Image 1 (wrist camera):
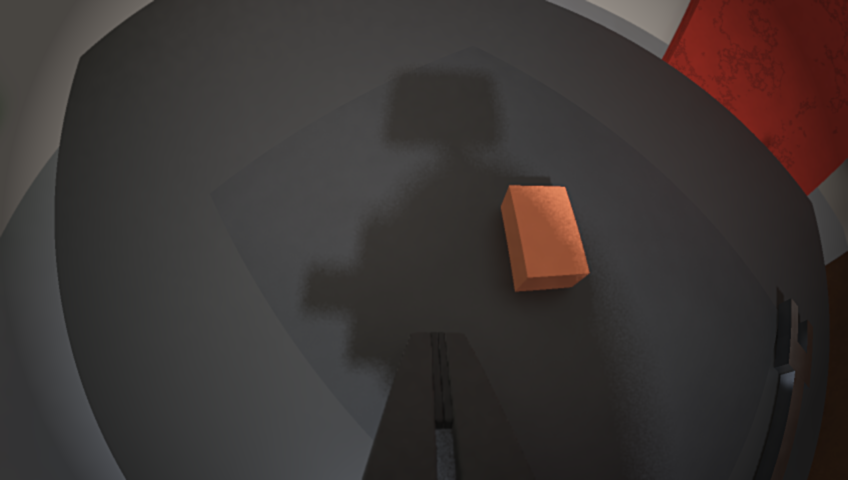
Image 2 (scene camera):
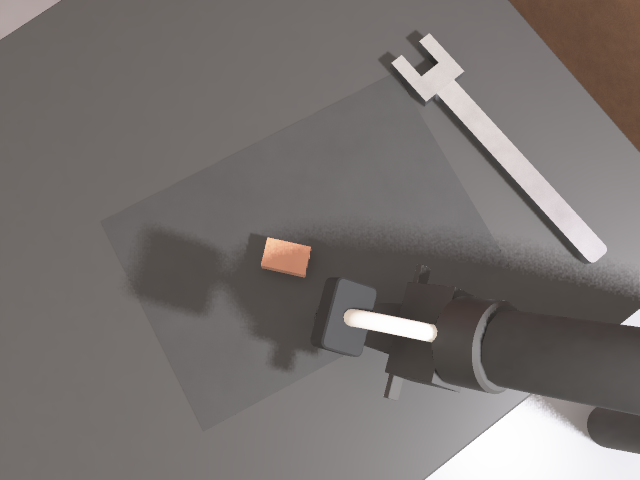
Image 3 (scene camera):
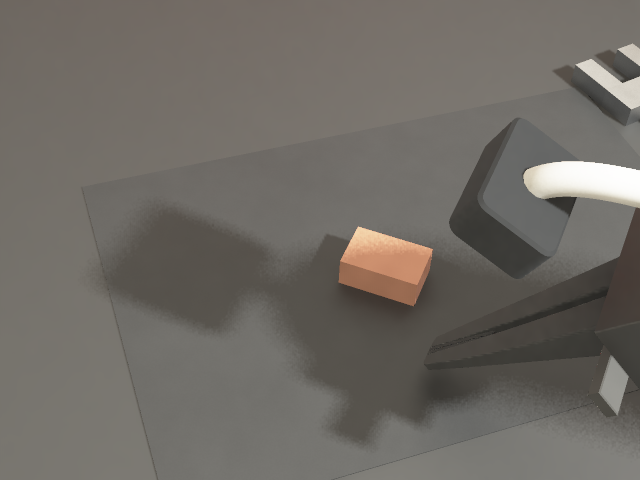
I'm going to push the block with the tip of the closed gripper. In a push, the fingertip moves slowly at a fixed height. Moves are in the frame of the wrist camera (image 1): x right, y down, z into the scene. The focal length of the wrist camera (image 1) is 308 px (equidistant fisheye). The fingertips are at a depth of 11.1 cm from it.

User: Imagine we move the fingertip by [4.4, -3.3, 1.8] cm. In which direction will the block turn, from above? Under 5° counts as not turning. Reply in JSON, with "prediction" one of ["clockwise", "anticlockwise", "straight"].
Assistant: {"prediction": "anticlockwise"}
